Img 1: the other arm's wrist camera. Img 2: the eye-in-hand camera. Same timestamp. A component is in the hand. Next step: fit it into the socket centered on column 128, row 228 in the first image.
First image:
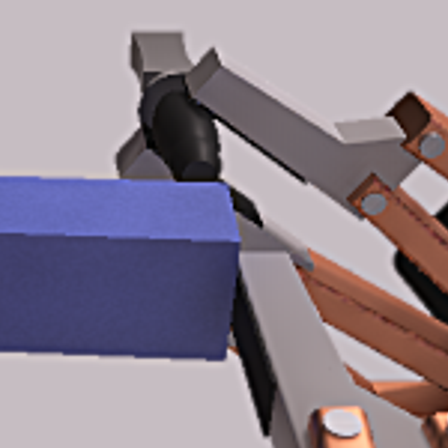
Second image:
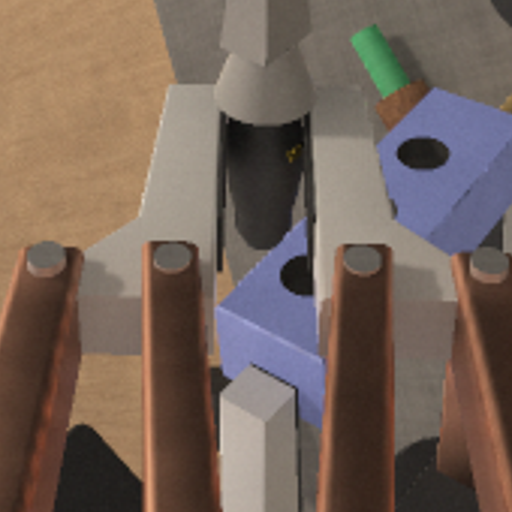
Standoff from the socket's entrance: 19.4 mm
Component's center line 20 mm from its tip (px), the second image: (264, 134)
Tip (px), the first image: (199, 175)
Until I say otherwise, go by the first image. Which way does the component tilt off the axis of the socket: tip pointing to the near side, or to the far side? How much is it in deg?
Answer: 3.6° to the near side
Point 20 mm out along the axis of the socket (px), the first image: (122, 162)
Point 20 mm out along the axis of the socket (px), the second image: (302, 182)
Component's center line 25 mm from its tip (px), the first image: (178, 114)
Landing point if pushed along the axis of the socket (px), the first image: (212, 240)
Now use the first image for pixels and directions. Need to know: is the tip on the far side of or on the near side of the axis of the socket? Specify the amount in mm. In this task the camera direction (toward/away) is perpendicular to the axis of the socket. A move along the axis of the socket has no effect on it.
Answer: 4.3 mm to the far side
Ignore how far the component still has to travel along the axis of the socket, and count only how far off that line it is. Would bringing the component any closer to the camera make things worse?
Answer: No
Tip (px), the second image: (262, 237)
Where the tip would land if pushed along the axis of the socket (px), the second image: (271, 328)
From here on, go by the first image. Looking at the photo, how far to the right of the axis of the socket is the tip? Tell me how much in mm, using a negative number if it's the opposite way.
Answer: 12.7
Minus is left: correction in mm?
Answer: -12.7 mm
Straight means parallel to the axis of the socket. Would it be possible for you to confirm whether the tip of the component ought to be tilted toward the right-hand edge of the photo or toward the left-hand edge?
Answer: It ought to be tilted toward the left-hand edge.
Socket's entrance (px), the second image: (309, 274)
